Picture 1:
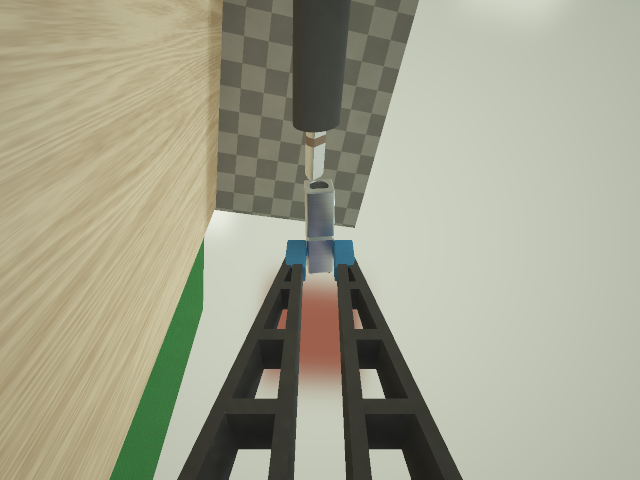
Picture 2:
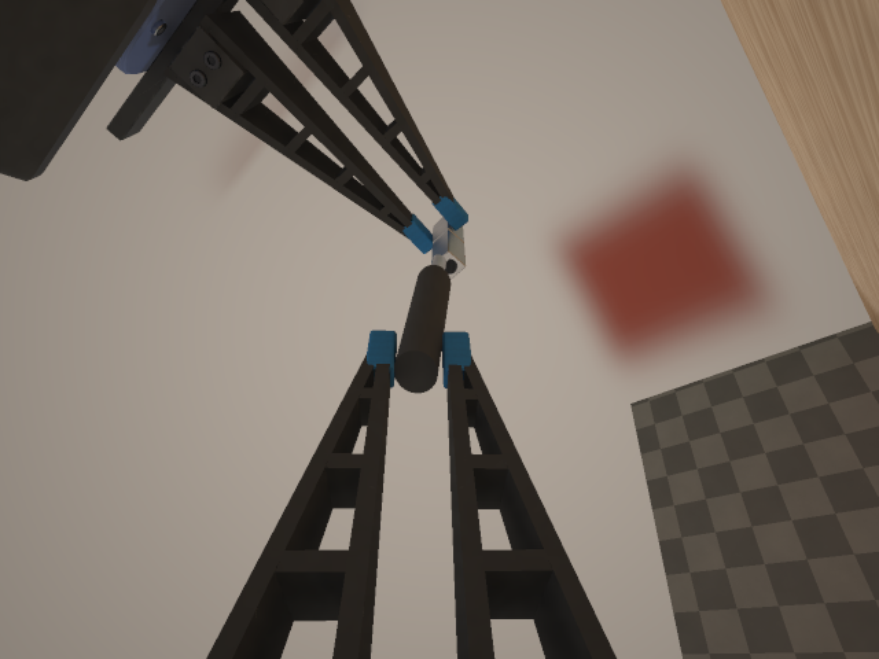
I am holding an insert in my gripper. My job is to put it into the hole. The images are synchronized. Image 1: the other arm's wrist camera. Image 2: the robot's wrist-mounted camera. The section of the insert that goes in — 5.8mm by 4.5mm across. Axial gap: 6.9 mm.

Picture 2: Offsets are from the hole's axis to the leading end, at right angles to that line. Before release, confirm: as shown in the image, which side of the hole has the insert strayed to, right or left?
Left
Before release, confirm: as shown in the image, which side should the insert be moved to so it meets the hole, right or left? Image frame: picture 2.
Right
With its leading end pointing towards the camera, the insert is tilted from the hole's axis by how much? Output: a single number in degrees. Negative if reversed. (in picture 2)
-1
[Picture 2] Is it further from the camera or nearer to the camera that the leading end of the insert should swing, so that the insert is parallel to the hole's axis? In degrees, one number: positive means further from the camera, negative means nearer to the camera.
-1
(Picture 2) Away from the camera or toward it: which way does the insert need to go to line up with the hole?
away
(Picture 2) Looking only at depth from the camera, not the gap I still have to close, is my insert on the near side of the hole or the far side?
It's on the near side.
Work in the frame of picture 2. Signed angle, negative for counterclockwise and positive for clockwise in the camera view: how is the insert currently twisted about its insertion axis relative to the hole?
-42°
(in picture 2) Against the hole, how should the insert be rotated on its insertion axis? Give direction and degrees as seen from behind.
Clockwise 42°
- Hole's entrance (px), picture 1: (319,185)
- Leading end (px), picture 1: (314,176)
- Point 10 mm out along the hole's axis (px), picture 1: (318,157)
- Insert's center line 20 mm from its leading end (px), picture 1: (317,112)
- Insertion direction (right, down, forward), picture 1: [0.00, 0.80, 0.60]
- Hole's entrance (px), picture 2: (448,266)
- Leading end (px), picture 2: (438,259)
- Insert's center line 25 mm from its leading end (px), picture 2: (431,297)
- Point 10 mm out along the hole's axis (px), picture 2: (448,280)
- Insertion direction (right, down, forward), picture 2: [0.01, -0.61, 0.79]
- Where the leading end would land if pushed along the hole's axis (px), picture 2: (438,250)
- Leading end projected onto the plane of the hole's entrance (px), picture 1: (314,196)
